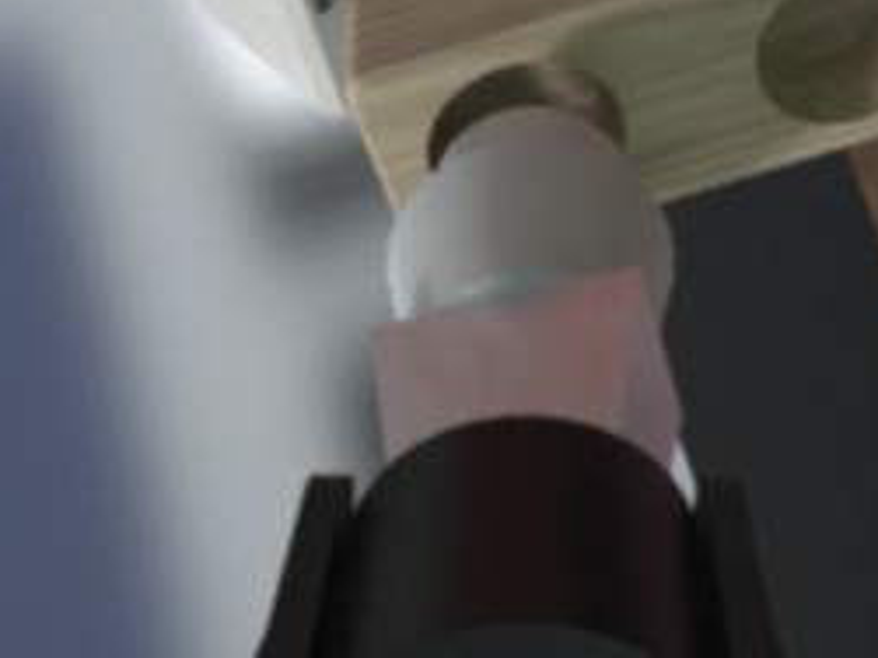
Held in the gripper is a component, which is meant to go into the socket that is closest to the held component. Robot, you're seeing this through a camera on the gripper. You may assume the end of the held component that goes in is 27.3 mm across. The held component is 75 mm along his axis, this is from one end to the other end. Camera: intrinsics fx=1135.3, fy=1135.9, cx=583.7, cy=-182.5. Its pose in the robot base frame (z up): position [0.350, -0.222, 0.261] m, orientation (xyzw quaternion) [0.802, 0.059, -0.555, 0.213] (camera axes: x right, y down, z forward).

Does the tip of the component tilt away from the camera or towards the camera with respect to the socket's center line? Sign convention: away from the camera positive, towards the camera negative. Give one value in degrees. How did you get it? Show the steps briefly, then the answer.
If it were straight, the component would be seen about 44° from end-on
It's seen about 35° from end-on
Its tail end leans 44 - 35 = 9° towards the camera, so its tip points away from the camera
So: 9
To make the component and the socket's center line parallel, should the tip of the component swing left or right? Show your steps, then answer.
Tip at [533, 188]
50 mm back along its center line: [525, 498]
If it were straight, that would be at [600, 546]
The difference has a component of 63.9 px left
At about 10.32 px/mm, that's 63.9 / 10.32 = 6.2 mm
Its tail end leans asin(6.2 / 50) = 7° that way, so its tip points right
So: left
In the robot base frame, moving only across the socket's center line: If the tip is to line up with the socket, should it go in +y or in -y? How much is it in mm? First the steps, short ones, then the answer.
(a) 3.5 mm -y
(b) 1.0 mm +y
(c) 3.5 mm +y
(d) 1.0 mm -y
Move right ≈ 0.4 mm, along [0.22, -0.01, -0.98]
Move away from the camera ≈ -3.5 mm, along [-0.04, -1.00, 0.01]
y: 0.4 × -0.01 + -3.5 × -1.0 = 3.5 mm
So: c
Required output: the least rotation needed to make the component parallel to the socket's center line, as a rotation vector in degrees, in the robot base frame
[2, 7, -9]
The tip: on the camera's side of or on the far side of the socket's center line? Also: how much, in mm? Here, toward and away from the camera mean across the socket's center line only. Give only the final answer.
3.5 mm to the far side
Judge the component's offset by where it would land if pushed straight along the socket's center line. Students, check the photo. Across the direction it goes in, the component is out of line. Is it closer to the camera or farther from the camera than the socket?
Farther
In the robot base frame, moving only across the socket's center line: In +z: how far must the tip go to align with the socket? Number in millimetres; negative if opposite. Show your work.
Move right ≈ 0.4 mm, along [0.22, -0.01, -0.98]
Move away from the camera ≈ -3.5 mm, along [-0.04, -1.00, 0.01]
z: 0.4 × -0.98 + -3.5 × 0.01 = -0.4 mm
So: -0.4
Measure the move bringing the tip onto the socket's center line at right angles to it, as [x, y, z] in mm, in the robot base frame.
[0.2, 3.5, -0.4]
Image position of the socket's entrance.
[527, 144]
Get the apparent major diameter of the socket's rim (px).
202
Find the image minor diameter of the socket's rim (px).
155
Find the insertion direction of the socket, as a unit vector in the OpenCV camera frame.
[-0.17, -0.42, 0.89]
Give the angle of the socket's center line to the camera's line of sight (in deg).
42
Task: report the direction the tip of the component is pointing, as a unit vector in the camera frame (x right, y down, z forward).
[-0.03, -0.28, 0.96]
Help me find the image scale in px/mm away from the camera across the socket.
5.5
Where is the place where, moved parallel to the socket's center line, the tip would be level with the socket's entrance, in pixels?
[528, 163]
